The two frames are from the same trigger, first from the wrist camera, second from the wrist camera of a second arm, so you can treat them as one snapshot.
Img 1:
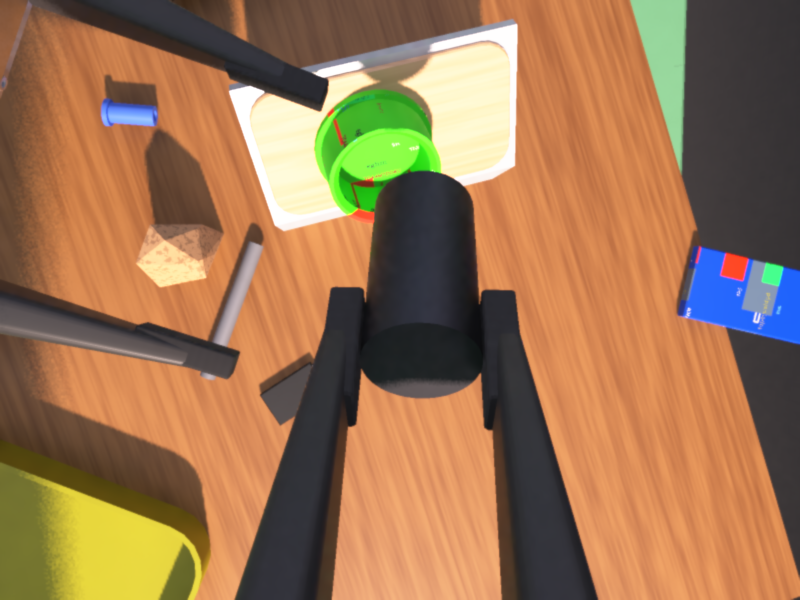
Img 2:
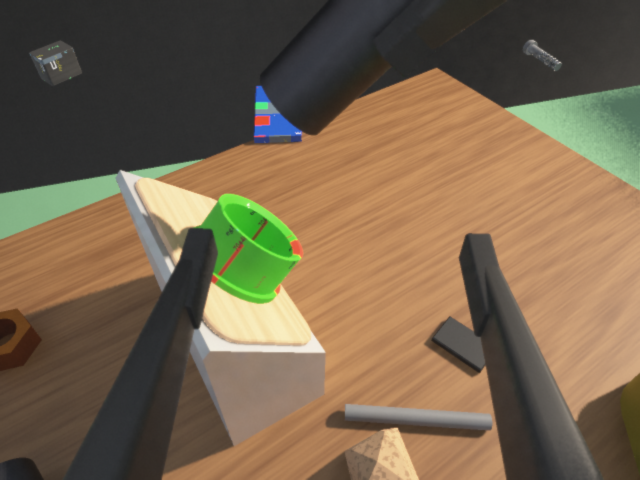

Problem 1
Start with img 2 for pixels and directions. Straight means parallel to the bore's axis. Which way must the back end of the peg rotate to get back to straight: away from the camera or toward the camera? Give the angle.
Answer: Away from the camera, 13°
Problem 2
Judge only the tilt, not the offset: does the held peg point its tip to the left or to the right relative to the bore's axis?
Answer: left
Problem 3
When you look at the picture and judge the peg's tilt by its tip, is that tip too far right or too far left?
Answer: The tip is too far left.
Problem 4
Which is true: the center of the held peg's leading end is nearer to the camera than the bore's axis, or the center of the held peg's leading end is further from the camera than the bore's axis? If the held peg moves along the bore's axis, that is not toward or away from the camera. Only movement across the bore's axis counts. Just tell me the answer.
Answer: nearer
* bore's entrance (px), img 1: (386, 178)
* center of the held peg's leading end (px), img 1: (424, 211)
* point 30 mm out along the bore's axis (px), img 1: (407, 233)
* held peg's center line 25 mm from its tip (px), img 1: (422, 274)
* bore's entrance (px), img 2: (262, 226)
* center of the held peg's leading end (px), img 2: (291, 103)
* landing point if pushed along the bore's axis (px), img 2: (216, 208)
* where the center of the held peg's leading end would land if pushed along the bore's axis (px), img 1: (386, 121)
